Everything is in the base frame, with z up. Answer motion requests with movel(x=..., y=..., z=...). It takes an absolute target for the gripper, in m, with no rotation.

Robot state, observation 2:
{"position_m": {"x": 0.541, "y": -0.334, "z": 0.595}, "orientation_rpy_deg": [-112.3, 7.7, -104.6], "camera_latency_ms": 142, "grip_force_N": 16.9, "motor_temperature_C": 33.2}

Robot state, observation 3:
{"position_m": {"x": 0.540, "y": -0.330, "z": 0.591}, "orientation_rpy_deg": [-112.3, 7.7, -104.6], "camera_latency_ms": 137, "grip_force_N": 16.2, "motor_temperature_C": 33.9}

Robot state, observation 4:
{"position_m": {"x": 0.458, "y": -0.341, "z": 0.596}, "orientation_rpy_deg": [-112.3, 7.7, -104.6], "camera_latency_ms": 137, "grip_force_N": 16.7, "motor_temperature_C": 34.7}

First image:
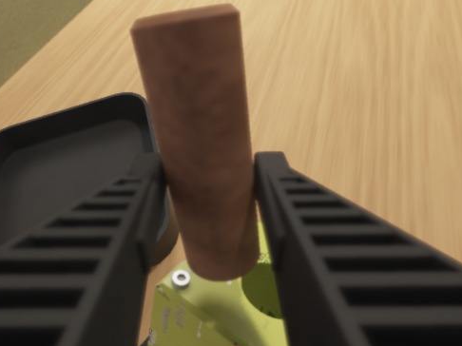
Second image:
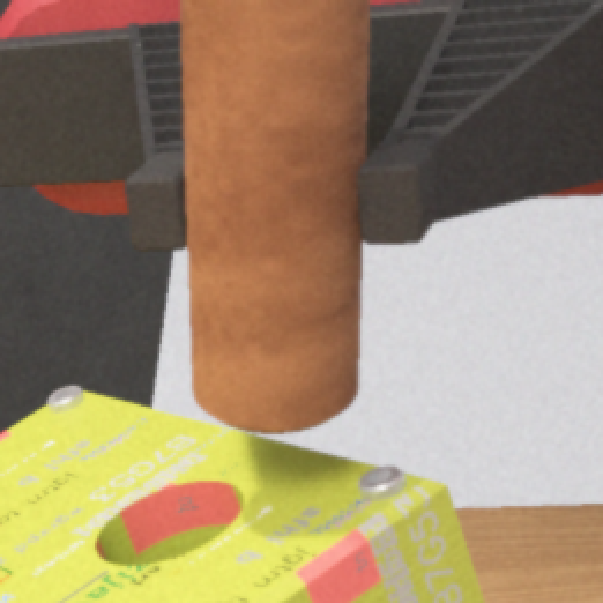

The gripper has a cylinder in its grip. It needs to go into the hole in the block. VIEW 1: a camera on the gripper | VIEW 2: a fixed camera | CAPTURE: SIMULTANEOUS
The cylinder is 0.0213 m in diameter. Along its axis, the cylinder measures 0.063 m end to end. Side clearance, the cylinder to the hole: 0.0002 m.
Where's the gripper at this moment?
{"x": 0.458, "y": -0.341, "z": 0.596}
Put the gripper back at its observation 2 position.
movel(x=0.541, y=-0.334, z=0.595)
